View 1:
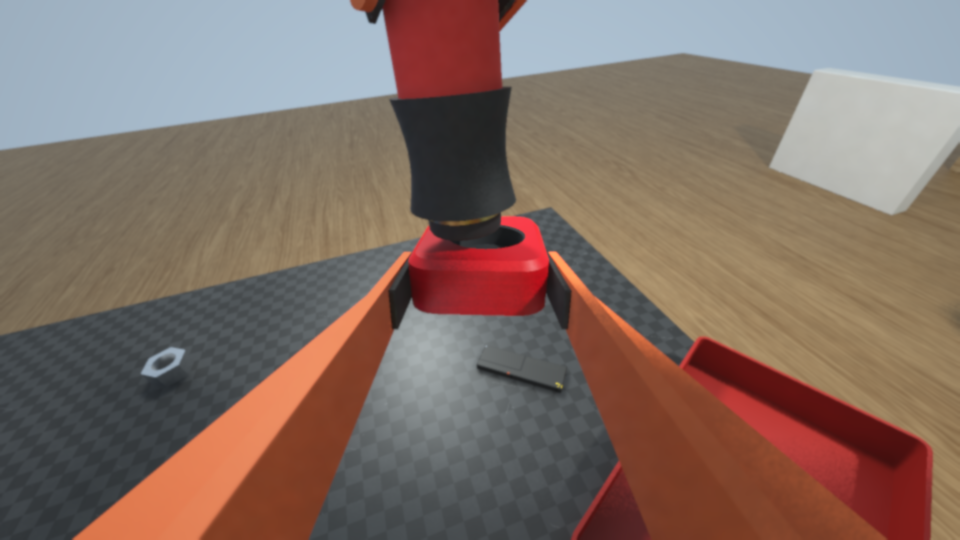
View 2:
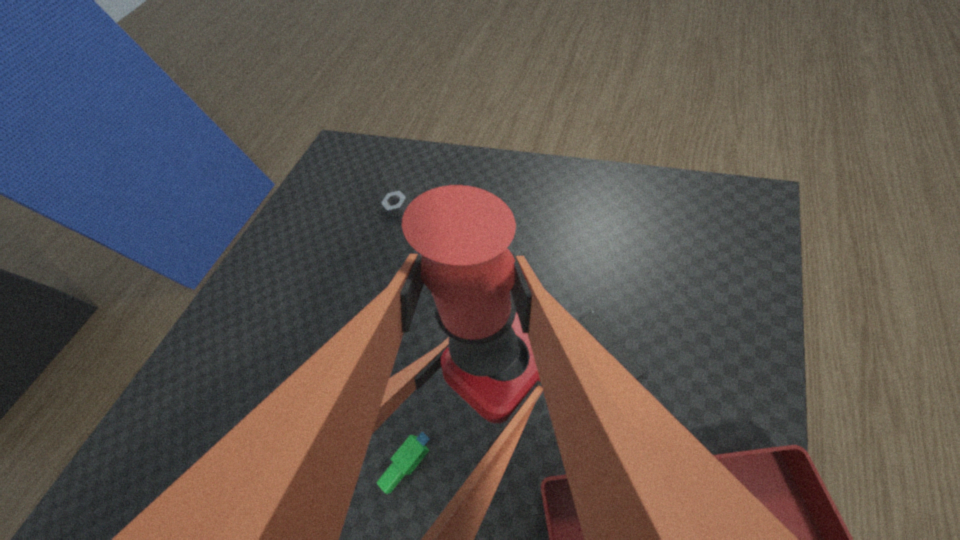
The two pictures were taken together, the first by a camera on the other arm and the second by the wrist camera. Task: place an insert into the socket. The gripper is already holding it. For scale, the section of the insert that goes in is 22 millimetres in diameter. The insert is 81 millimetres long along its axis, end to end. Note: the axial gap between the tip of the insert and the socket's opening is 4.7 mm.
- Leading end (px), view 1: (465, 226)
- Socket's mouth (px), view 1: (486, 235)
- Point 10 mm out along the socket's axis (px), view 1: (486, 204)
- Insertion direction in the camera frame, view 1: [0.00, 0.91, 0.42]
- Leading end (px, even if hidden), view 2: (484, 350)
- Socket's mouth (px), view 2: (502, 354)
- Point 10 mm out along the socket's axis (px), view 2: (503, 344)
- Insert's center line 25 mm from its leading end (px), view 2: (478, 322)
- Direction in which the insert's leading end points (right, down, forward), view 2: [0.10, 0.62, 0.78]
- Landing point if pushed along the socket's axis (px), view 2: (484, 355)
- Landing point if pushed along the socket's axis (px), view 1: (466, 241)
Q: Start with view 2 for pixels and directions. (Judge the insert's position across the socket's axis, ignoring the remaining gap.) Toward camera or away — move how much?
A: 1.2 mm away from the camera.
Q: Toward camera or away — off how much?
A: 1.2 mm toward the camera.
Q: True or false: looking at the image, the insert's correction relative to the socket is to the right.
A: True
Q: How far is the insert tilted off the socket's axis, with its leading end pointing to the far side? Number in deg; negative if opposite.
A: 1
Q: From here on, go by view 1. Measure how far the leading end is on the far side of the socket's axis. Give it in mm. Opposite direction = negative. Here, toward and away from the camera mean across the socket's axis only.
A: -5.5
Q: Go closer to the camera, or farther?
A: Farther.
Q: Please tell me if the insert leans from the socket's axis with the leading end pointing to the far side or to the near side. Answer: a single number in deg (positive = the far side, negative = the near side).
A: 4
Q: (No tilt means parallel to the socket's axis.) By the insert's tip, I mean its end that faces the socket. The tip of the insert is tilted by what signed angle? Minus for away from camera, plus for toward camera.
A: -4°
